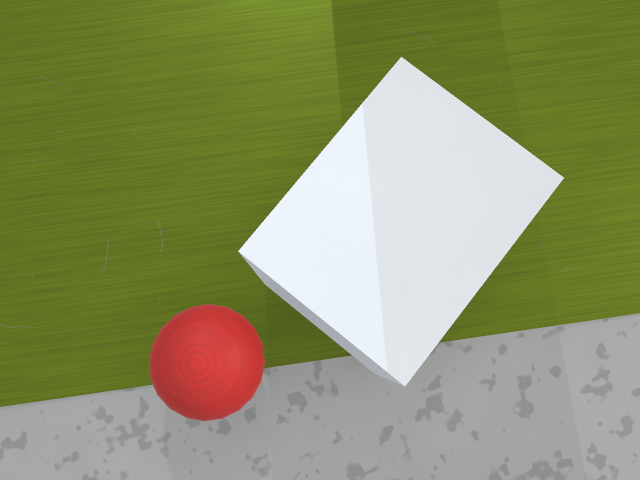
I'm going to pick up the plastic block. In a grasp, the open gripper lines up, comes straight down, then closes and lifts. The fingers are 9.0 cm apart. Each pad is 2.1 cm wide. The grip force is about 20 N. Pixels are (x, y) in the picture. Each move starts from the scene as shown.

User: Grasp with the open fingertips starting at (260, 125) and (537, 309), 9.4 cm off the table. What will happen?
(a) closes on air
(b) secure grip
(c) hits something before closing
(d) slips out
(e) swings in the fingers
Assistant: a

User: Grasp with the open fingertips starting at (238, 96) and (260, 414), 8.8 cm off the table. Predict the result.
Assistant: It slips out as the fingers close.

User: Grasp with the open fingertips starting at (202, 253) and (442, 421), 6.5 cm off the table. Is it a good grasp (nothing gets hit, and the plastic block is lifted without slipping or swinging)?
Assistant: Yes.

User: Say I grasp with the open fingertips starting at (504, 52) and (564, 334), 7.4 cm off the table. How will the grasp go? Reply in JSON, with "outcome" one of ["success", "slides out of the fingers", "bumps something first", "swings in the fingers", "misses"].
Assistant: {"outcome": "slides out of the fingers"}

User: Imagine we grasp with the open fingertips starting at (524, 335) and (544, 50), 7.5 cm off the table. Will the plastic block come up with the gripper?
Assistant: No

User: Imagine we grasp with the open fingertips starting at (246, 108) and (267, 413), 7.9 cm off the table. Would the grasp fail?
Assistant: Yes

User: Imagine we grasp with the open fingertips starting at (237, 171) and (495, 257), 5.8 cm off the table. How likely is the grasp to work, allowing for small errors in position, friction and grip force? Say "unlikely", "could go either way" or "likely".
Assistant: could go either way
